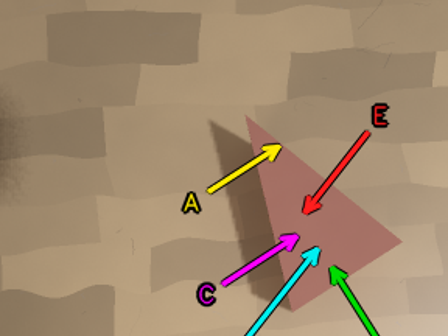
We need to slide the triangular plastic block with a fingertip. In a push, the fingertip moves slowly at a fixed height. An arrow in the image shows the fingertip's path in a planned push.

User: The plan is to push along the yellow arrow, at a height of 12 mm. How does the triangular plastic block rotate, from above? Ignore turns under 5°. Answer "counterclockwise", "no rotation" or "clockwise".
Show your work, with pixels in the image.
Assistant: The push goes from (209, 191) to (278, 147).
In the image, it goes mostly right.
The center of mass is at (311, 230).
The push's line passes above the center of mass.
Pushing right, above the center of mass, turns it clockwise.
Answer: clockwise
